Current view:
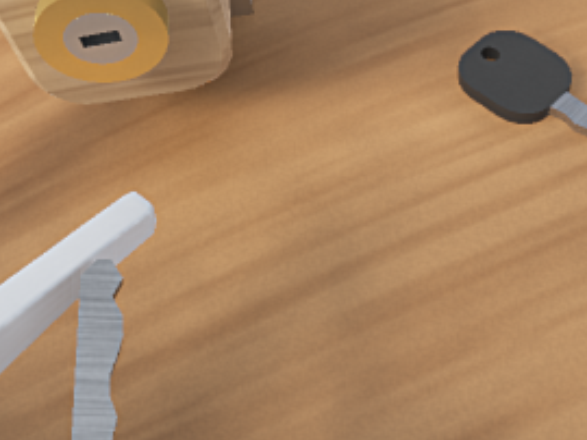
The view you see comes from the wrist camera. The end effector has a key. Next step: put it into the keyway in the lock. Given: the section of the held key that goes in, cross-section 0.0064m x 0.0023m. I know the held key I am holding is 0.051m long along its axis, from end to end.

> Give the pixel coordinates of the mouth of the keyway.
x=100, y=38
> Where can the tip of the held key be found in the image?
x=104, y=263
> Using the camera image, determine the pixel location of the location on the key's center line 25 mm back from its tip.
x=96, y=427
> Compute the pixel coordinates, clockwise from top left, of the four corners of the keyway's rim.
x=78, y=37, x=117, y=29, x=122, y=40, x=83, y=47
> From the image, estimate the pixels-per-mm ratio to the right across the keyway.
6.1
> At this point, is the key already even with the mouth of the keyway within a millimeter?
No
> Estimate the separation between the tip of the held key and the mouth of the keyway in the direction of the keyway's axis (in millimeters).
43.6 mm
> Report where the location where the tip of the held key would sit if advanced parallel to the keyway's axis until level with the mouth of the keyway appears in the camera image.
x=116, y=47
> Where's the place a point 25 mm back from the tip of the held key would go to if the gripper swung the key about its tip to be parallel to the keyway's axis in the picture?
x=95, y=427
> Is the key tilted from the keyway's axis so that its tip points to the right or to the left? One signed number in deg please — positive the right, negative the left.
-0.6
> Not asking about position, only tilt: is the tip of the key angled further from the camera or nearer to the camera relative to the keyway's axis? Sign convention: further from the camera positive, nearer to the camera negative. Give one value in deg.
+0.2
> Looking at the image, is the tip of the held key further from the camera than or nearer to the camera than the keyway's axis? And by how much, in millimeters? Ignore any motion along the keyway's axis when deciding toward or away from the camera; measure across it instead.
Further, 1.9 mm
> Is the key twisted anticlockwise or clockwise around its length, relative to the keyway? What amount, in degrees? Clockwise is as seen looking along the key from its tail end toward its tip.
Clockwise, 18.2°
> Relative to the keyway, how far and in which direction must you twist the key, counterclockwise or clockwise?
Twist it 18.2° counterclockwise.
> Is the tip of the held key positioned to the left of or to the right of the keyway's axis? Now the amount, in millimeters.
Right, 2.7 mm
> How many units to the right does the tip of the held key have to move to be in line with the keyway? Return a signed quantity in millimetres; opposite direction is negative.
-2.7
